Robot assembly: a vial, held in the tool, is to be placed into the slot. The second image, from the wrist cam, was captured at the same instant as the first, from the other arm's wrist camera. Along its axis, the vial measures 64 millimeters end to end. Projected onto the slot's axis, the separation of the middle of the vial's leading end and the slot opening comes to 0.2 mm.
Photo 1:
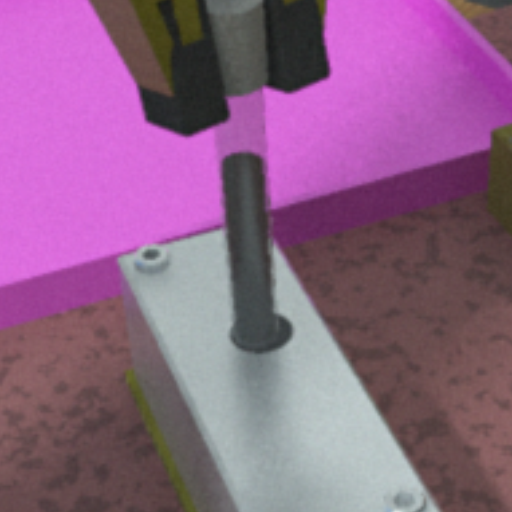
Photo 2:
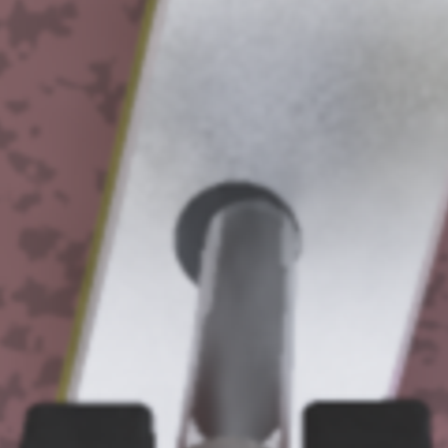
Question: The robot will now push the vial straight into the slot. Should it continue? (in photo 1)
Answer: Yes. It's lined up and straight, so guide it straight in.
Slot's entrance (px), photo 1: (261, 332)
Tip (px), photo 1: (255, 335)
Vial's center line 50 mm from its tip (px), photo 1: (235, 80)
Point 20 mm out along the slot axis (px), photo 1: (254, 238)
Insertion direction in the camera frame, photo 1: [0.10, 0.69, 0.72]
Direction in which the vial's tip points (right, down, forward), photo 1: [0.10, 0.69, 0.72]
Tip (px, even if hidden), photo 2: (252, 239)
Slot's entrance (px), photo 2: (237, 241)
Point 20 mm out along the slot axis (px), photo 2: (227, 329)
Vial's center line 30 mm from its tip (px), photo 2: (239, 378)
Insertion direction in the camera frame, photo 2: [-0.01, -0.28, 0.96]
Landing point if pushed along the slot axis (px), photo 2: (252, 238)
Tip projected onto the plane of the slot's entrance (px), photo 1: (255, 335)

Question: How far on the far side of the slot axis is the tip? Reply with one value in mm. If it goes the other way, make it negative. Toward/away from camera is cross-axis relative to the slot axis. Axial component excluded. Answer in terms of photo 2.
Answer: -0.4
